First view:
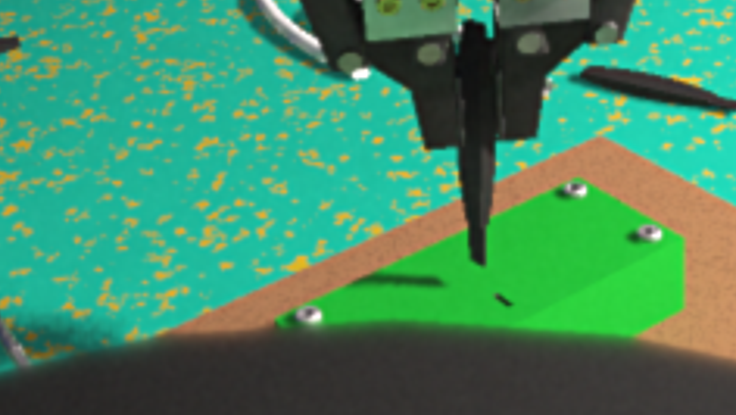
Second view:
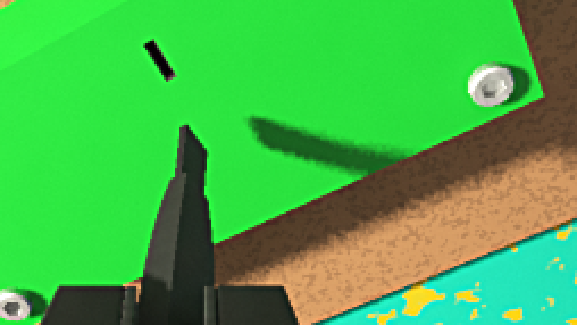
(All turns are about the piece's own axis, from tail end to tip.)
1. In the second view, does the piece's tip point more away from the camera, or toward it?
Away
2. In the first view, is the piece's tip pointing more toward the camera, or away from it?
Away
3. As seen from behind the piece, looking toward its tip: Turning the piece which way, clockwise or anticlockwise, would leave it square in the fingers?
Clockwise
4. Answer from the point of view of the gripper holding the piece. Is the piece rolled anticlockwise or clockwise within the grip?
Anticlockwise
